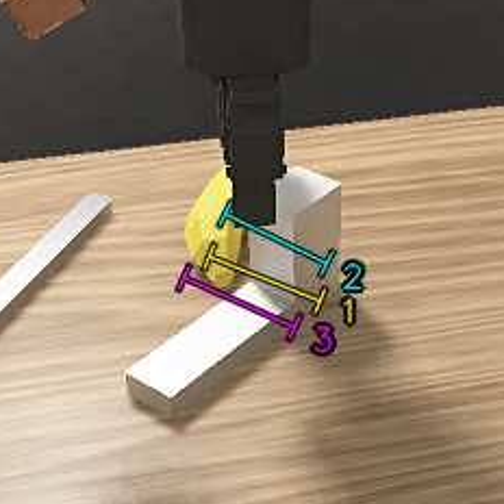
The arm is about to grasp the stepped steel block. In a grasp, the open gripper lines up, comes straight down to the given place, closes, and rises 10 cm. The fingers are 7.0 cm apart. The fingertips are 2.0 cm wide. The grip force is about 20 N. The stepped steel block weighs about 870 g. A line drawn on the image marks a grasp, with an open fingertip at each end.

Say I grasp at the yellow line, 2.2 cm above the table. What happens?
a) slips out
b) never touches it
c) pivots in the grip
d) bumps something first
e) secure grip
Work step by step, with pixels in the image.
Open fingertips: (209, 256) and (320, 301)
Way in: clear.
The fingers overlap it by 4.3 cm from their tips.
Width at the pads: 2.9 cm
Once gripped, the pads press on it head-on.
Weight: about 870 g
Center of mass: (269, 275), 0.3 cm horizontally from the middle of where it's gripped
The pads can hold that.
Answer: e
